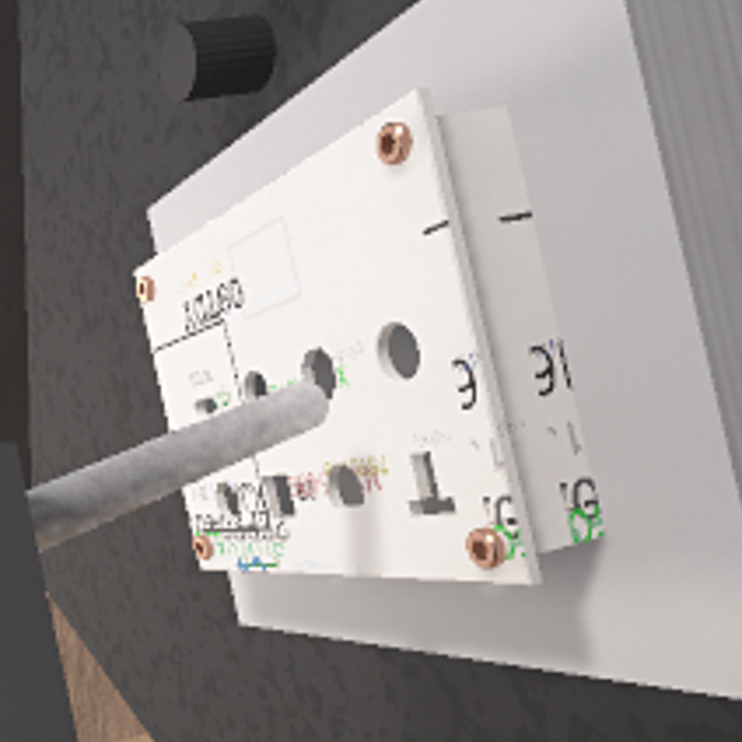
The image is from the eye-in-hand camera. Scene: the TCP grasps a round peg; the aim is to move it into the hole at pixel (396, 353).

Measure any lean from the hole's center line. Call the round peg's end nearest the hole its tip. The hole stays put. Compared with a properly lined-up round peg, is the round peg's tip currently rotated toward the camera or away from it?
The tip is rotated 18° away from the camera.

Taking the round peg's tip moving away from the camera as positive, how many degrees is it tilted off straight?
18°

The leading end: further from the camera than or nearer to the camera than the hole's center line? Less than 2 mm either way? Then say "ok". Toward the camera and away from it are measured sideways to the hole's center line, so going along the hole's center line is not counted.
Further

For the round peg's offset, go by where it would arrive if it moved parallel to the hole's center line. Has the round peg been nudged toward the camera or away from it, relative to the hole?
Away from it

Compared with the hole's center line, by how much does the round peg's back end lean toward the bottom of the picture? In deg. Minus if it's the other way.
7

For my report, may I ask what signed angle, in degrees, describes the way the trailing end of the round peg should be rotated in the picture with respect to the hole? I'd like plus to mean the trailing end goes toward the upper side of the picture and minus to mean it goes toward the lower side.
+7°

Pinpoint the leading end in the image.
(306, 404)

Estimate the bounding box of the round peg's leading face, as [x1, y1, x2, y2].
[285, 380, 328, 428]

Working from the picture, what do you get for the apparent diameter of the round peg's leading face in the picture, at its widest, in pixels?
49 px

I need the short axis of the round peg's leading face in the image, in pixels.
41 px

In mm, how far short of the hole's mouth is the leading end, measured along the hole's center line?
12.5 mm

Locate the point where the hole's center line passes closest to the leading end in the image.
(326, 368)

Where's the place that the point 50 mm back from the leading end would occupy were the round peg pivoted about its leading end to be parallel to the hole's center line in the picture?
(5, 470)

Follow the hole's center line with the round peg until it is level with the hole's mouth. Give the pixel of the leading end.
(374, 389)
